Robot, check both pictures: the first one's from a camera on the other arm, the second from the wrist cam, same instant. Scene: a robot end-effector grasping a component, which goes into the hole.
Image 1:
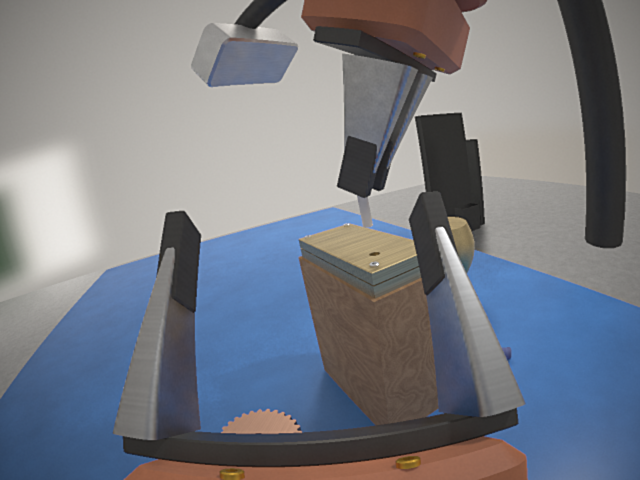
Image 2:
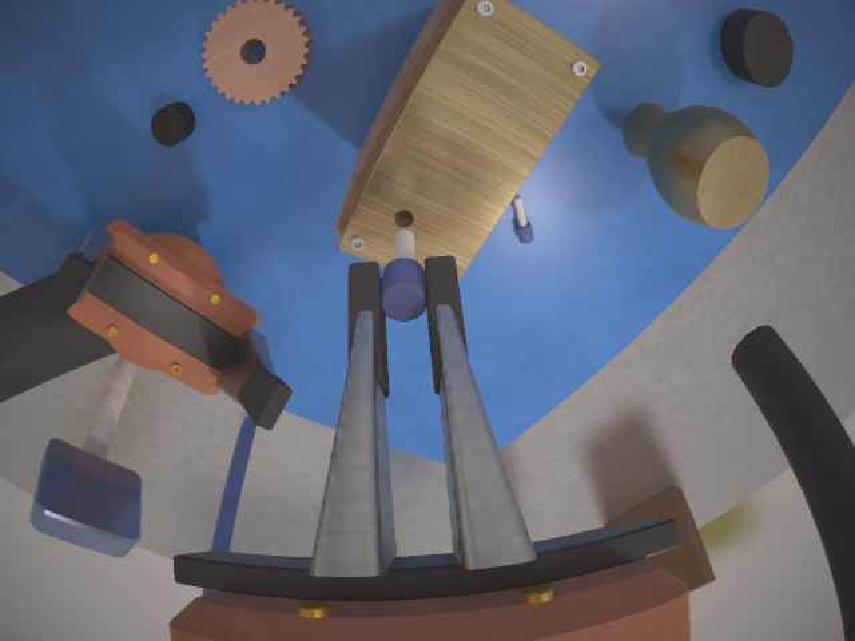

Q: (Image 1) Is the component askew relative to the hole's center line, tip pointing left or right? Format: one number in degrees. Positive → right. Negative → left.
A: 2
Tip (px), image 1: (368, 226)
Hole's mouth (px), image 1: (374, 253)
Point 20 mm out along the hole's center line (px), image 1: (369, 217)
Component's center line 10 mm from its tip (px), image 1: (364, 207)
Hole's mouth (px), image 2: (404, 218)
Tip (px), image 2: (404, 237)
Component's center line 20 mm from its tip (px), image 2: (404, 275)
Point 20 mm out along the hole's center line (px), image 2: (404, 251)
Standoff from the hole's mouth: 15.2 mm
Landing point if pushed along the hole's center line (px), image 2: (404, 214)
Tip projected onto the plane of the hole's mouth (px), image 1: (372, 253)
